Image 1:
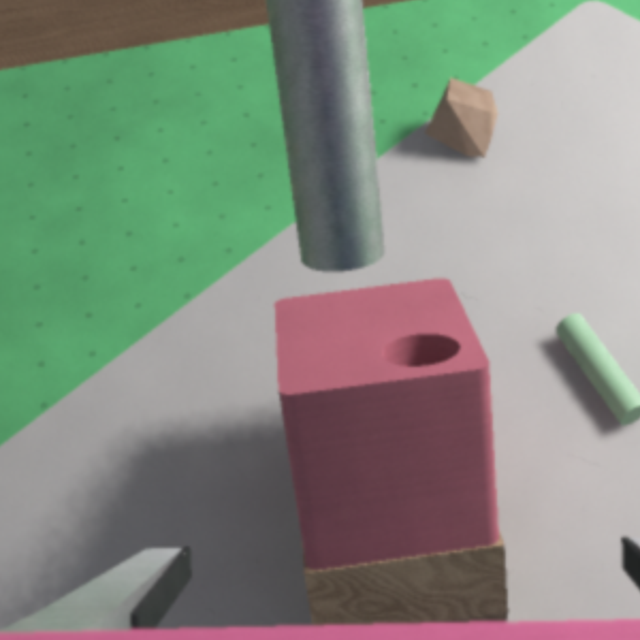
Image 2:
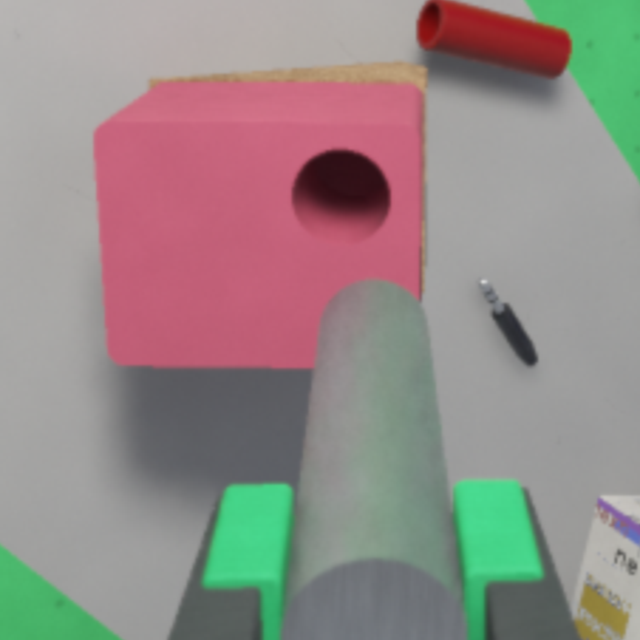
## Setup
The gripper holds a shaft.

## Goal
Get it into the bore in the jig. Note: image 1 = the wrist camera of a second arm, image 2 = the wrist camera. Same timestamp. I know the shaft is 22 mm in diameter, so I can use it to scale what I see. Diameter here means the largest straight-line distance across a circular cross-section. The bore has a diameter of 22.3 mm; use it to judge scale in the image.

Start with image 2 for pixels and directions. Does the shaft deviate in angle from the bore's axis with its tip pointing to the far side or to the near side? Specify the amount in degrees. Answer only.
far side, 1°
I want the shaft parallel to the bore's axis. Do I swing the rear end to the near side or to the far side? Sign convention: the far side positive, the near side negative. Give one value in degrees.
+1
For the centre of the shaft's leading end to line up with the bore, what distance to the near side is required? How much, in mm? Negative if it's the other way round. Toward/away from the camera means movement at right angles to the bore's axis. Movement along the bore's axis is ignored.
+16.7
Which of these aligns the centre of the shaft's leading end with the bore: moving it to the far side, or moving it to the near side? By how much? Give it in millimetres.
near side, 16.7 mm
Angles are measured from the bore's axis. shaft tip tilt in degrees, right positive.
-3
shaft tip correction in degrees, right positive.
3
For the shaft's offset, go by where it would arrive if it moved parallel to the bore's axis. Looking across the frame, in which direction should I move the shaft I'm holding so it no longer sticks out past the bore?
To the left.
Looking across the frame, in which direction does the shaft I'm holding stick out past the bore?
To the right.
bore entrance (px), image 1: x=420, y=349
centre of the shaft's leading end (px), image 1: x=342, y=255
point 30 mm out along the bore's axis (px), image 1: x=412, y=248
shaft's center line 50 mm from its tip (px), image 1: x=320, y=57
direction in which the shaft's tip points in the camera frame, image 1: [0.09, 0.86, 0.50]
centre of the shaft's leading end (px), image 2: x=373, y=331
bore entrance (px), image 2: x=341, y=197
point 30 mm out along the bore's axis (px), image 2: x=329, y=234
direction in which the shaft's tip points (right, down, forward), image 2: [-0.03, -0.27, 0.96]
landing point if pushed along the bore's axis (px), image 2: x=381, y=279
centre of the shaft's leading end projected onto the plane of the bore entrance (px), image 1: x=356, y=371
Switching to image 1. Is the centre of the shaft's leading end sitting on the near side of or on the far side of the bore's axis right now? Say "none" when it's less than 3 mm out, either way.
near side
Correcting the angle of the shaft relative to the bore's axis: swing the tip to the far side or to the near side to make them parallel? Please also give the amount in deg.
near side, 3°
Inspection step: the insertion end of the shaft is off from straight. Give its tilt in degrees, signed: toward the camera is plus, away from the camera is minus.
-3°
